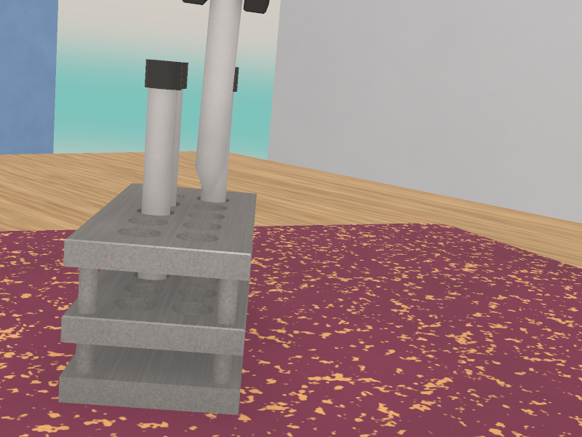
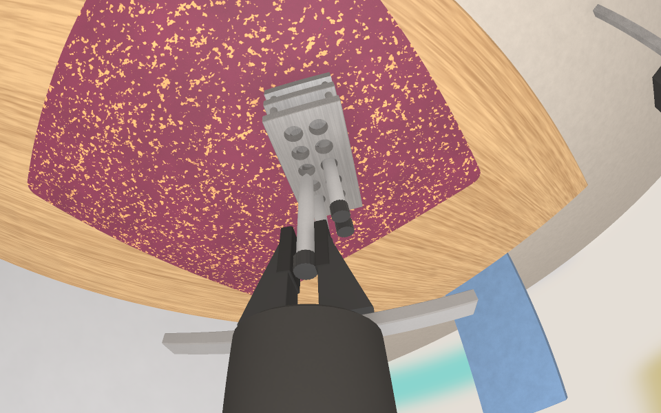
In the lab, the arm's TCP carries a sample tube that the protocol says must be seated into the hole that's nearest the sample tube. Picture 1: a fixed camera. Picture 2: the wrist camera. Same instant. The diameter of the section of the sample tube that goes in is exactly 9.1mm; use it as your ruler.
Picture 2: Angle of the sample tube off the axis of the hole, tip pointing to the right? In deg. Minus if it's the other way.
+4
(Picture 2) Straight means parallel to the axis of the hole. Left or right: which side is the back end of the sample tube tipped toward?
Left
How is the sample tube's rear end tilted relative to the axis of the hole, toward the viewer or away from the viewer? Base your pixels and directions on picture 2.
toward
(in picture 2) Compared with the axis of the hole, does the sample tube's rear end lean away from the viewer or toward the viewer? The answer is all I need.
toward
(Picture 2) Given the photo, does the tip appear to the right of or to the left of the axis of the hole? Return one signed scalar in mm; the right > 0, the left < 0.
-0.6
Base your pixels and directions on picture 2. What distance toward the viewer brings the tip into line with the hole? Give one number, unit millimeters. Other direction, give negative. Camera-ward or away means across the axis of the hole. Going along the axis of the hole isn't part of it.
-3.1
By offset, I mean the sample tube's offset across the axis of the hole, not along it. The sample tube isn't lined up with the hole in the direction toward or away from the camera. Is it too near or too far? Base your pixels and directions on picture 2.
Too near
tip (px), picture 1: (207, 192)
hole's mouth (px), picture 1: (206, 215)
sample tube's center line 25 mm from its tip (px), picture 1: (214, 117)
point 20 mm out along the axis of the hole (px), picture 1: (210, 154)
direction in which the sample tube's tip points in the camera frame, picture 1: [-0.13, 0.90, 0.41]
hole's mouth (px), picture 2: (306, 170)
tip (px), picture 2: (306, 175)
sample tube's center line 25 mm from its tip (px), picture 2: (306, 195)
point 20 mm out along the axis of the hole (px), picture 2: (309, 190)
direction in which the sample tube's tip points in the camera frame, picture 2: [-0.06, -0.58, 0.81]
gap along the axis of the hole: 8.1 mm
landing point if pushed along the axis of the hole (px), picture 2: (305, 167)
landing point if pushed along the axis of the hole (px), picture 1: (205, 217)
